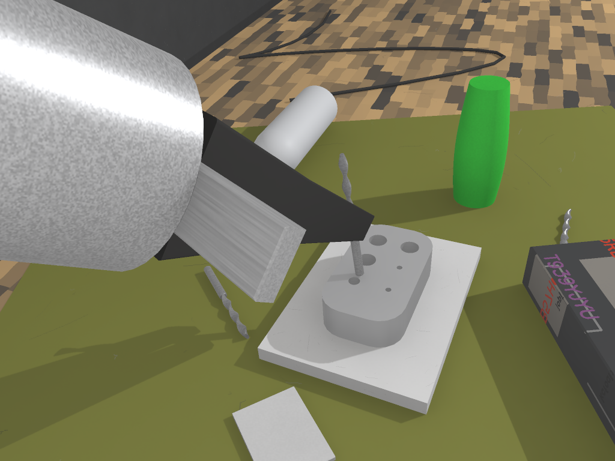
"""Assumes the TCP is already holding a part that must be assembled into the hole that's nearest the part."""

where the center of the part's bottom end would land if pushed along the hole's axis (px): [359, 275]
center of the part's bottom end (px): [359, 274]
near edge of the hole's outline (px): [354, 284]
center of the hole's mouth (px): [354, 280]
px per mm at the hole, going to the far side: 1.7
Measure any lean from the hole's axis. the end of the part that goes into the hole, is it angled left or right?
right
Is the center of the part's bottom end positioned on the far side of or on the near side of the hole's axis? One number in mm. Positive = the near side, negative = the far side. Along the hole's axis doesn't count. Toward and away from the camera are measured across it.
-3.3
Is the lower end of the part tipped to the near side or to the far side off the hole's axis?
near side
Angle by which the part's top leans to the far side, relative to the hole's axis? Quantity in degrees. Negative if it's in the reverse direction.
15
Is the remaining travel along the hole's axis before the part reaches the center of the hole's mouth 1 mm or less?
yes
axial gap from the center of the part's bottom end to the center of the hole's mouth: 0.6 mm
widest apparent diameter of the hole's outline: 12 px
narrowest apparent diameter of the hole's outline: 8 px
